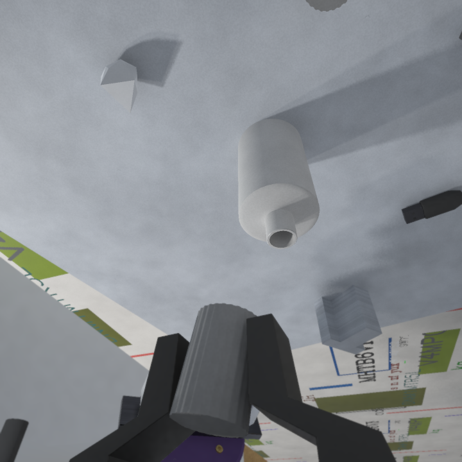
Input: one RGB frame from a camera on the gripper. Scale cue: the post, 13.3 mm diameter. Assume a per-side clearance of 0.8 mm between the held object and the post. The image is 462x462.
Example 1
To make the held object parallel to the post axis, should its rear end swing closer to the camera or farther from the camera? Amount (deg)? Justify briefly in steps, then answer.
Leading end at (229, 320)
20 mm back along its center line: (215, 387)
If it were straight, that would be at (228, 388)
The difference has a component of 0.2 px farther from the camera
At about 1.4 px/mm, that's 0.2 / 1.4 = 0.1 mm
Its rear end leans asin(0.1 / 20) = 0° that way
=> 0°
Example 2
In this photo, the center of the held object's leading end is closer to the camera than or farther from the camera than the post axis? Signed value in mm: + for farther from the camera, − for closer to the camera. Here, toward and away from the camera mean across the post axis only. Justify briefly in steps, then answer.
Leading end at (229, 320), post at (282, 239)
Gap along the axis ≈ 46.0 mm
Pushed straight on, it lands at (230, 218)
Its miss has a component of 24.0 px closer to the camera
Scale that way ≈ 1.66 px/mm
Offset = 24.0 / 1.66 = 14.5 mm
=> -14.5
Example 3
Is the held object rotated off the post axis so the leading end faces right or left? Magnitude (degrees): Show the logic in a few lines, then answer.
Leading end at (229, 320)
20 mm back along its center line: (215, 387)
If it were straight, that would be at (228, 388)
The difference has a component of 12.7 px left
At about 3.69 px/mm, that's 12.7 / 3.69 = 3.4 mm
Its rear end leans asin(3.4 / 20) = 10° that way, so its leading end points right
=> Right, 10°
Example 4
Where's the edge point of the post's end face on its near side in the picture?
(282, 228)
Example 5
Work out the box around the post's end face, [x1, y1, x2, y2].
[266, 228, 297, 249]
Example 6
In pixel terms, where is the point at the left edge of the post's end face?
(266, 240)
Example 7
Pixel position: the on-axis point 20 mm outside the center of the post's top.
(287, 276)
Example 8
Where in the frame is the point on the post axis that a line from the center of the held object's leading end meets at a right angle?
(295, 339)
